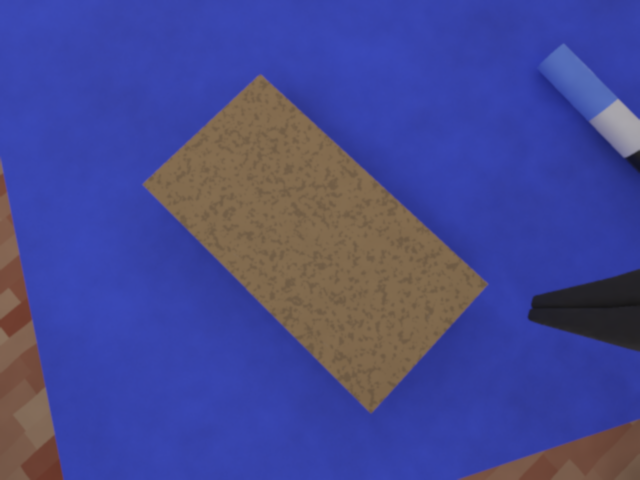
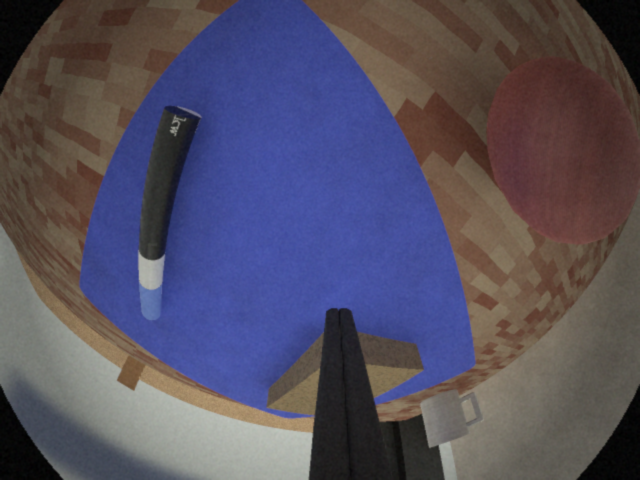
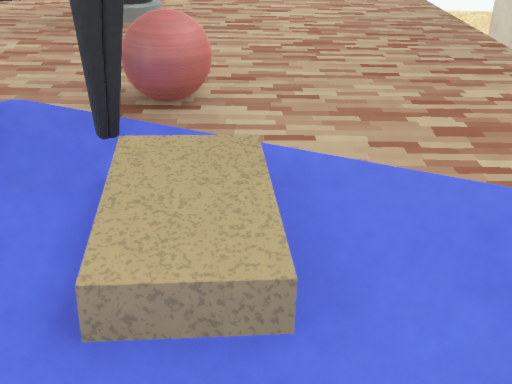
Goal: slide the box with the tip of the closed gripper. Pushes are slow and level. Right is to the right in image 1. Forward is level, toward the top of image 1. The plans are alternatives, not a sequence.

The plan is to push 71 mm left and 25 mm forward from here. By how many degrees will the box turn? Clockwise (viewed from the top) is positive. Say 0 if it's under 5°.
0

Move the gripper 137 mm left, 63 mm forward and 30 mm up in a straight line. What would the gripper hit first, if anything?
The box

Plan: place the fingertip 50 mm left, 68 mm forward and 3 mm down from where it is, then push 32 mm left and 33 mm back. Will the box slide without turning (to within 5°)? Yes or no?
No
